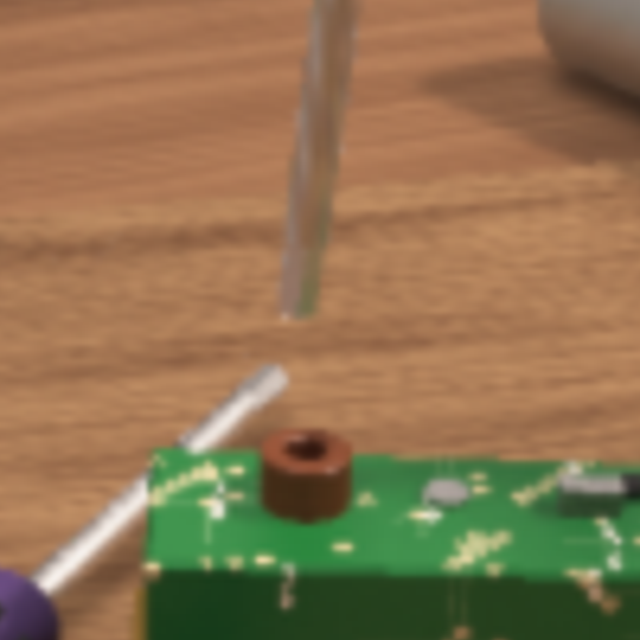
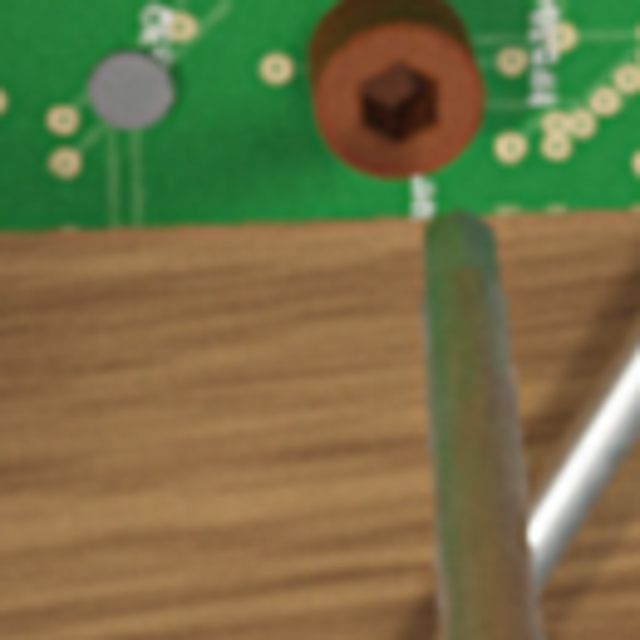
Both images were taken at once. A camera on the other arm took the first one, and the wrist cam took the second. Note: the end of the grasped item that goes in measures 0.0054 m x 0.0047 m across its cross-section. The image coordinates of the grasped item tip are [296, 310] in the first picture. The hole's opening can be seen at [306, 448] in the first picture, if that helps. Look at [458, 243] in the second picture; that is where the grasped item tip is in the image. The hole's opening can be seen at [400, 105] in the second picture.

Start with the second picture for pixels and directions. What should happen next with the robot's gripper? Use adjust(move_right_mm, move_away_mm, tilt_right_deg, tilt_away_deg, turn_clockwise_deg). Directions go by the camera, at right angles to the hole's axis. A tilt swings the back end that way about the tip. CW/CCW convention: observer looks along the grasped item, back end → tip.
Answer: adjust(-1.5, -1.9, 4, 4, 0)
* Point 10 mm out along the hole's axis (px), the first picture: [309, 377]
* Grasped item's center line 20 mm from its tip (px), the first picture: [316, 161]
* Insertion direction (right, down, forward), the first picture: [-0.11, 0.81, 0.57]
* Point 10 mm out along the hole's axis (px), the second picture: [416, 168]
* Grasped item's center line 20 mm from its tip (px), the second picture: [469, 375]
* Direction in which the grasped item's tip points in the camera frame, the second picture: [-0.03, -0.51, 0.86]
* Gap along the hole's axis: 18.4 mm
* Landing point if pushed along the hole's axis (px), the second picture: [427, 123]
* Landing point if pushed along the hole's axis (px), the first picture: [291, 442]

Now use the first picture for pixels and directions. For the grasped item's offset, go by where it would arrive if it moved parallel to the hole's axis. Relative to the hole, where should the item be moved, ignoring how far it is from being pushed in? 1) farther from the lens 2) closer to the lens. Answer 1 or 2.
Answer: 2

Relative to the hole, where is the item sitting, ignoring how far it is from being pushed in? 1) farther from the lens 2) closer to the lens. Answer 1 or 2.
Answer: 1

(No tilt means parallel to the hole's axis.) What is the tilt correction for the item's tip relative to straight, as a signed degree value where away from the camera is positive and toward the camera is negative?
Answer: -3°

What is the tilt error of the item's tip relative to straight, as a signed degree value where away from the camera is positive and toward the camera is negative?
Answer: +3°
